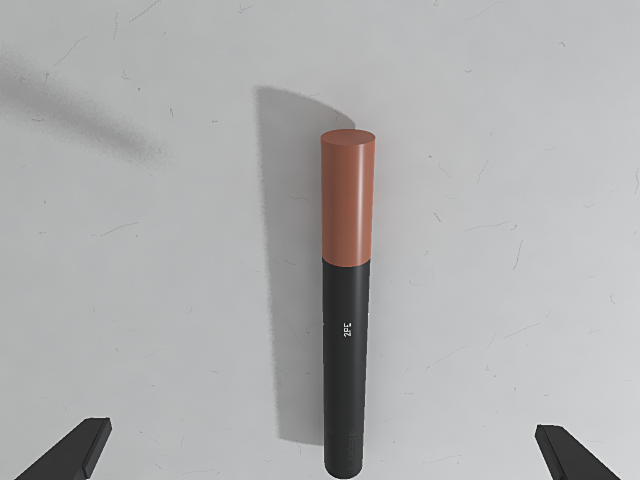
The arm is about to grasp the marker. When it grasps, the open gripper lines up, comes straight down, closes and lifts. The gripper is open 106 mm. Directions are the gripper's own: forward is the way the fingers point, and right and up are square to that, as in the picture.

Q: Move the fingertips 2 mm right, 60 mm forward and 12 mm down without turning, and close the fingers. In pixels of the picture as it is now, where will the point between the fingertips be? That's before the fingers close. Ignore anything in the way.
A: [330, 319]

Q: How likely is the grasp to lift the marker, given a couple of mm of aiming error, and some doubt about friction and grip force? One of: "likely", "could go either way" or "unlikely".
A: likely

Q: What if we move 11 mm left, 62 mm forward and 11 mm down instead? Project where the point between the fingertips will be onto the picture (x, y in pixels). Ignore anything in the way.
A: [293, 316]

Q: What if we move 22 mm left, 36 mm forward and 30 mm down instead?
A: [256, 406]
